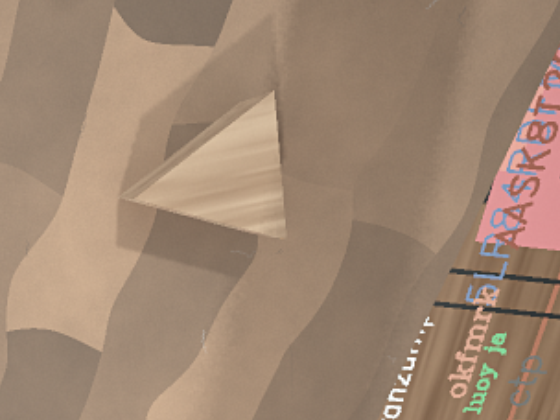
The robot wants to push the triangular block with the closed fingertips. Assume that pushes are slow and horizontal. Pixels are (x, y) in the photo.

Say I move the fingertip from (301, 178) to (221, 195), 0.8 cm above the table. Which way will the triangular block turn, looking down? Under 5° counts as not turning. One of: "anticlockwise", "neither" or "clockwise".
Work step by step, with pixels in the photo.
In the photo, it goes mostly left.
The center of mass is at (216, 178). Projected to the push's height, it's at (210, 178).
The push's line passes below the center of mass.
Pushing left, below the center of mass, turns it clockwise.
Answer: clockwise
